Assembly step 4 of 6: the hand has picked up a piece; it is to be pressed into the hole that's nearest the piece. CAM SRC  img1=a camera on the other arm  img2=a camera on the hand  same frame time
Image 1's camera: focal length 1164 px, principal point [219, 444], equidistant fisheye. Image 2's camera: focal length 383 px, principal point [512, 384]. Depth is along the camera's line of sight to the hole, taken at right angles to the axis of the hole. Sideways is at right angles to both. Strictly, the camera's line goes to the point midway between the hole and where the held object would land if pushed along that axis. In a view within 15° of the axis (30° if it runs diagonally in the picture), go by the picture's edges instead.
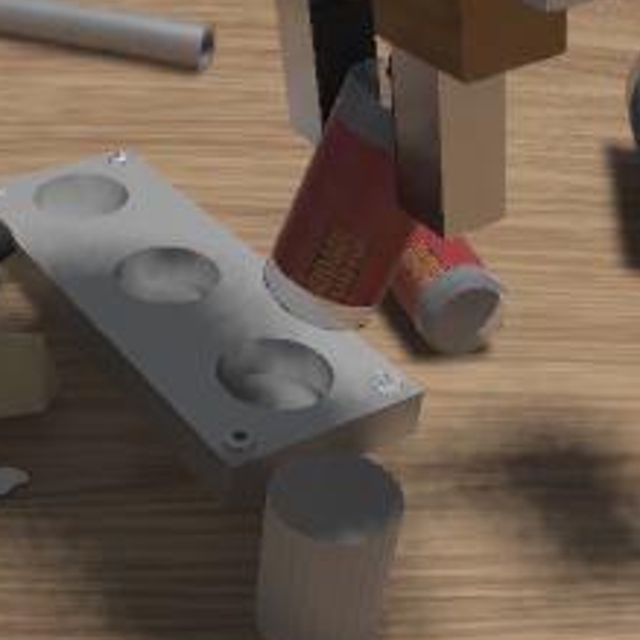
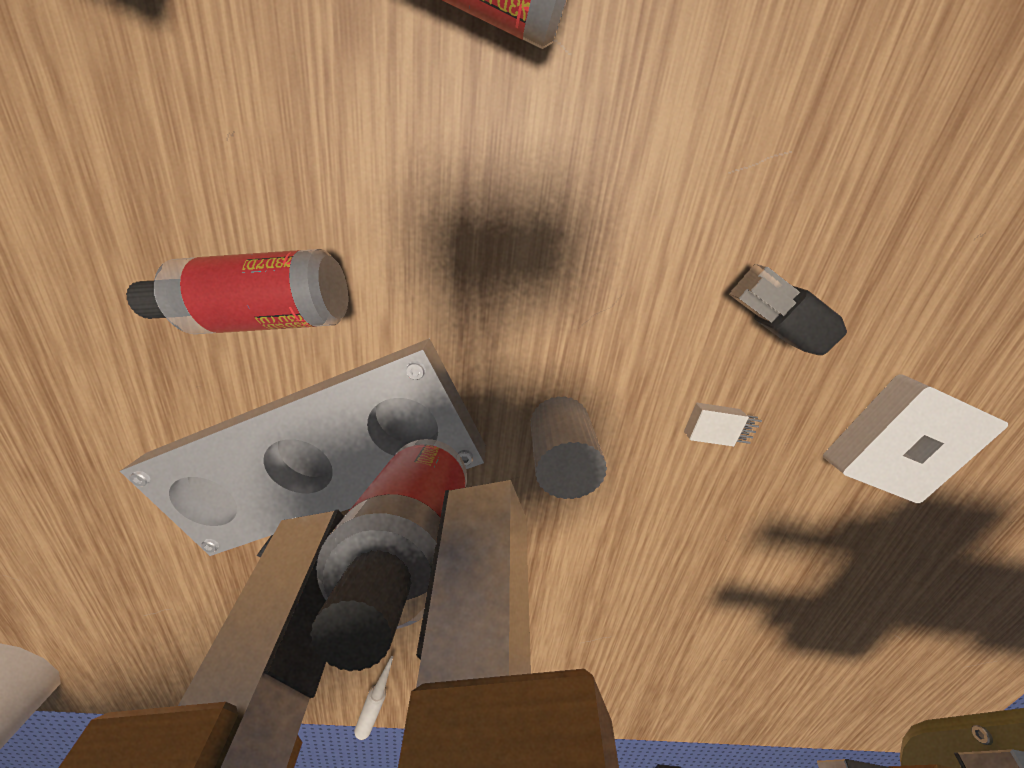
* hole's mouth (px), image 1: [275, 372]
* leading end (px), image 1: [314, 301]
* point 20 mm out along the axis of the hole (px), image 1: [282, 295]
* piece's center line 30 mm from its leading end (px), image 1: [376, 168]
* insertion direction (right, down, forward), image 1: [-0.05, 0.76, 0.65]
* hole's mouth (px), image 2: [402, 429]
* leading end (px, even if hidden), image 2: [429, 474]
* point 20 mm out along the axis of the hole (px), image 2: [387, 462]
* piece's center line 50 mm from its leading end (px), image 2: [373, 590]
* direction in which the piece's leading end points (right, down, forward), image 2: [-0.03, -0.15, 0.99]
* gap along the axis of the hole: 28.3 mm
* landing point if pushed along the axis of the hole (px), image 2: [443, 424]
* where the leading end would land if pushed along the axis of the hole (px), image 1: [301, 415]

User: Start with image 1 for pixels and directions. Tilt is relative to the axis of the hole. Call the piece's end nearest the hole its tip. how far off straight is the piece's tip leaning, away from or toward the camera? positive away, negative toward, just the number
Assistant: -4°

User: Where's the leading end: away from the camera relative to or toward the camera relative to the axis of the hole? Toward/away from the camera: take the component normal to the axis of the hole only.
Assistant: toward

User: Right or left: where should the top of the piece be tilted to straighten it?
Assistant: left
